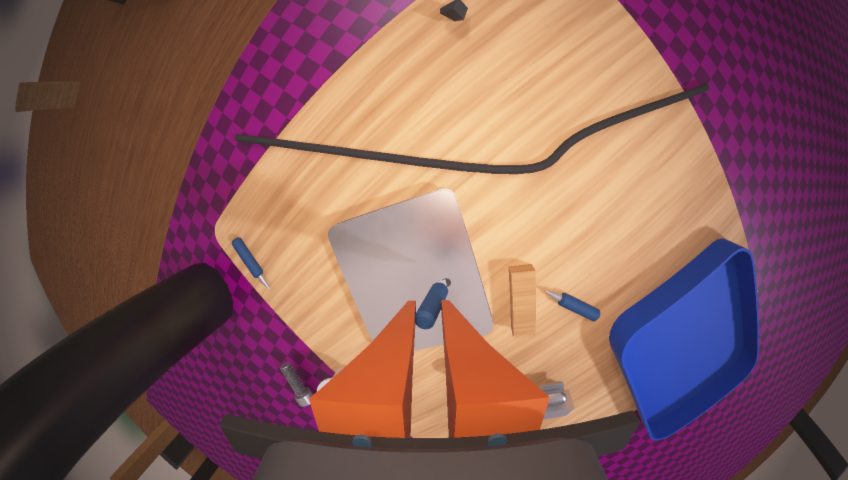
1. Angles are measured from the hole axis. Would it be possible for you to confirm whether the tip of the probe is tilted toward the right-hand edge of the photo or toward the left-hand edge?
It is tilted toward the right-hand edge.

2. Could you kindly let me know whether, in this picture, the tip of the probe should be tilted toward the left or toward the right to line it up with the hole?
The tip should be tilted toward the left.

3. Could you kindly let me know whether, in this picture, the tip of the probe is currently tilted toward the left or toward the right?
The tip is tilted toward the right.

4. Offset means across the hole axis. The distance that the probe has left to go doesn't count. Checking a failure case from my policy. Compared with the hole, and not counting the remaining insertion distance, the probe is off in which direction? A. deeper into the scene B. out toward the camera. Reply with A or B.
B
